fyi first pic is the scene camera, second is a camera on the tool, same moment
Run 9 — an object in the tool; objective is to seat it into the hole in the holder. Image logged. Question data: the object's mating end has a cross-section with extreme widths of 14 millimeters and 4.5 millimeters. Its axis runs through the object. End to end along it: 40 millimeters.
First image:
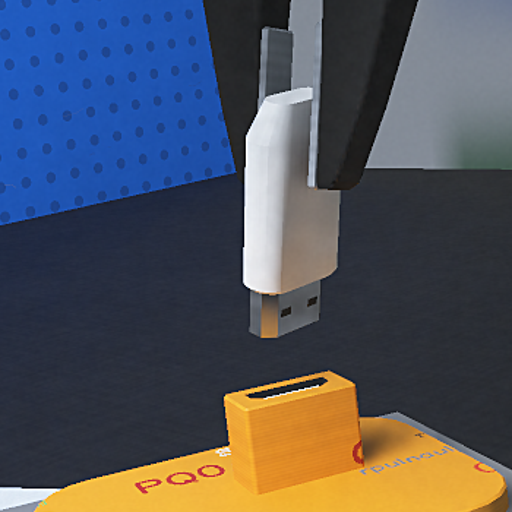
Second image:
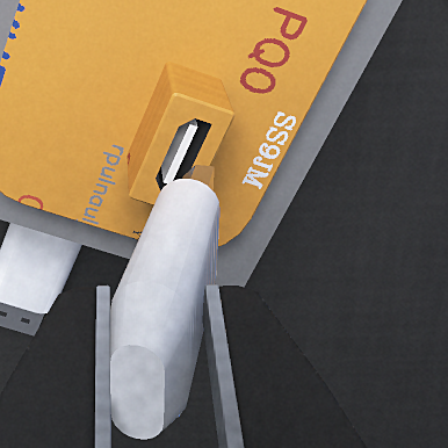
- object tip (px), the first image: (289, 325)
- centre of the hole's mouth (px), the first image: (289, 388)
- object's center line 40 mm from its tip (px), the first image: (296, 97)
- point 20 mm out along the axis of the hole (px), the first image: (275, 272)
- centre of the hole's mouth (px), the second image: (180, 157)
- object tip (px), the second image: (197, 206)
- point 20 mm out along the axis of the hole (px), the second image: (194, 225)
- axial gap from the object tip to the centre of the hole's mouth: 10.0 mm
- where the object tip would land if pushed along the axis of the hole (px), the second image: (190, 174)
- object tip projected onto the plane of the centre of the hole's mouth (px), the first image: (295, 382)
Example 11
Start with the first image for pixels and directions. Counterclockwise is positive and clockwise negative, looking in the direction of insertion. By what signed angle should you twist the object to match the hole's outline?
-21°
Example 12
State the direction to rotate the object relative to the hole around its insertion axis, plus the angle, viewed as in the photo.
clockwise, 21°
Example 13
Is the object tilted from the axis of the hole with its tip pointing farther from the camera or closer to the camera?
farther
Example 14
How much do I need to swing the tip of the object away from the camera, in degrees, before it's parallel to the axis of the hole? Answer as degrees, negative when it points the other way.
-13
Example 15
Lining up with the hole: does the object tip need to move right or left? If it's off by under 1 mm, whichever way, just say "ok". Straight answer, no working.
left
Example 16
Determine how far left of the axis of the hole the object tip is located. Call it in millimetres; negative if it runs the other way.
-1.2
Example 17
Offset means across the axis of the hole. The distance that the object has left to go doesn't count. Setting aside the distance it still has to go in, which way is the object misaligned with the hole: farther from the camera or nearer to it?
Farther
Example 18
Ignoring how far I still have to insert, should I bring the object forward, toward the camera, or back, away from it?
I should bring it forward.
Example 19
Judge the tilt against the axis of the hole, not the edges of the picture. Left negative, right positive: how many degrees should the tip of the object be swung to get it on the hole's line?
8°
